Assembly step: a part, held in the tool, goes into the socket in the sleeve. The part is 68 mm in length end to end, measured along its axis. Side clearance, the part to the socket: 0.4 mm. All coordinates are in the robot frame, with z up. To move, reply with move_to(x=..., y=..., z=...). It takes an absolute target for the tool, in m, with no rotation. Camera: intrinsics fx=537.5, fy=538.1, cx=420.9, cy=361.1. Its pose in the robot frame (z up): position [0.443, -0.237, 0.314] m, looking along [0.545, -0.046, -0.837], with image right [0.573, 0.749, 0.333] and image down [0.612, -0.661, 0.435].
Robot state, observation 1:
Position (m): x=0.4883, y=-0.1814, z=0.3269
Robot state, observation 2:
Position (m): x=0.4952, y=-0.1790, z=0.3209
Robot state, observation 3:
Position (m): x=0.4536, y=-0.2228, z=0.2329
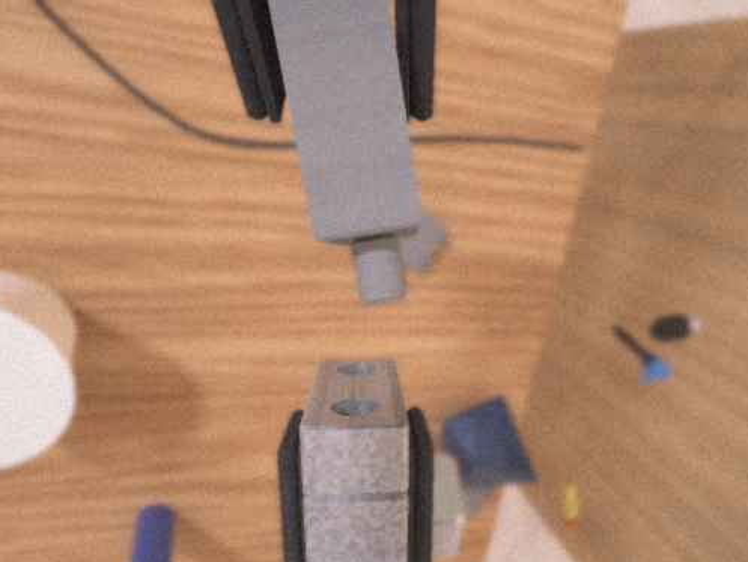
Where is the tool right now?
x=0.4536, y=-0.2228, z=0.2329
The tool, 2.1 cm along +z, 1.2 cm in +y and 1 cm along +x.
move_to(x=0.4636, y=-0.2108, z=0.2539)
